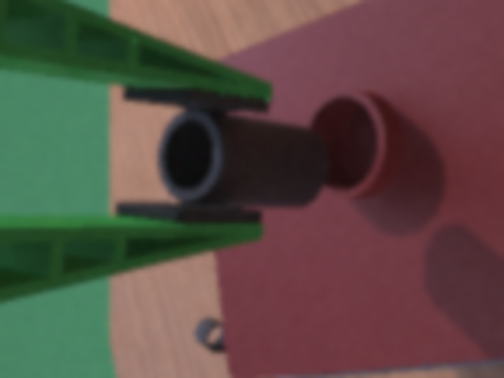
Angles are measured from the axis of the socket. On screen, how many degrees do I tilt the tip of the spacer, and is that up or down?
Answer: 3°, up
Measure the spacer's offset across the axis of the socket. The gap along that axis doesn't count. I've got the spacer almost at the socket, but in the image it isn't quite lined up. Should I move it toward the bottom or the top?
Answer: top
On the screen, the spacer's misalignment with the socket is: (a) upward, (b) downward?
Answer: (b) downward
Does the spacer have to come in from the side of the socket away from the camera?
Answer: Yes
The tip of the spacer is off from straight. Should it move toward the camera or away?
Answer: toward
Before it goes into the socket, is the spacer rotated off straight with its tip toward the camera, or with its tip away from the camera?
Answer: It's rotated with its tip away from the camera.
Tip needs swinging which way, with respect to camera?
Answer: Toward the camera.
